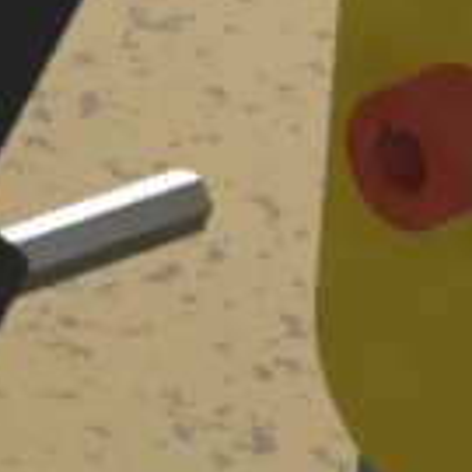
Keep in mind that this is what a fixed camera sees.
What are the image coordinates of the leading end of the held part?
(193, 200)
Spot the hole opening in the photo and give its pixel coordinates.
(398, 161)
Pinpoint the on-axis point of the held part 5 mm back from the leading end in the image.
(117, 226)
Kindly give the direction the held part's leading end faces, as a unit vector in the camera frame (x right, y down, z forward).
[0.73, -0.19, 0.66]
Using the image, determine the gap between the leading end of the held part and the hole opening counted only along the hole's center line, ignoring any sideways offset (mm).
11.5 mm
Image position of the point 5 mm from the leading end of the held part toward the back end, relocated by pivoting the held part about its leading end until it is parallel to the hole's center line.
(117, 232)
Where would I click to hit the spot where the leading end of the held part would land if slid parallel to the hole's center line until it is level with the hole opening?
(360, 129)
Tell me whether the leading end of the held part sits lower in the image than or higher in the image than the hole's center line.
Higher
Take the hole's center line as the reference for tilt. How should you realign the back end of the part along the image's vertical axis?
Tilt it down
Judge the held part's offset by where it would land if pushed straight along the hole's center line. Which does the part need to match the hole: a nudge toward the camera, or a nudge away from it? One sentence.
It needs a nudge toward the camera.
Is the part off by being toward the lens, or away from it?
Away from the lens, 1.6 mm.
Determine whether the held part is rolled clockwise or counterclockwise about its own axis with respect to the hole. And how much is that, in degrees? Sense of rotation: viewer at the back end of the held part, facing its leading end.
Counterclockwise, 12°
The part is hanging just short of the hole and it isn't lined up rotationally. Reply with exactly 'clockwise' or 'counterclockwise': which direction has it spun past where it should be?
counterclockwise
